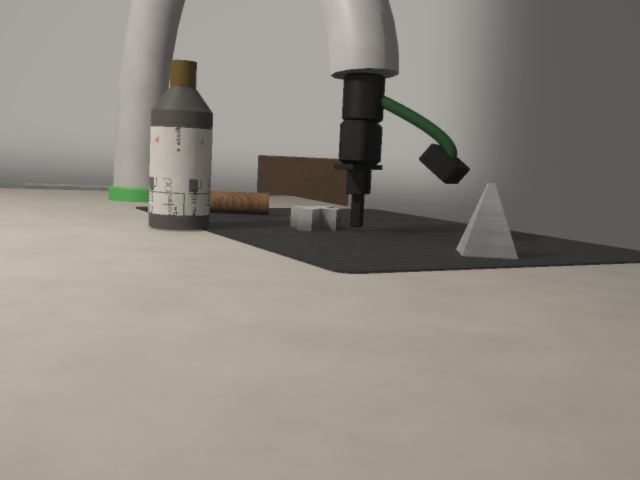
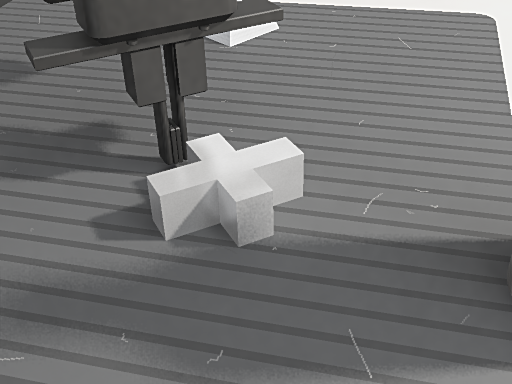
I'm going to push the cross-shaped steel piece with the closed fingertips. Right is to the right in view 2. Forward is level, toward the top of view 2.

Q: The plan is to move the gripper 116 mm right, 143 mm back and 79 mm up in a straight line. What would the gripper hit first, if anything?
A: The cross-shaped steel piece
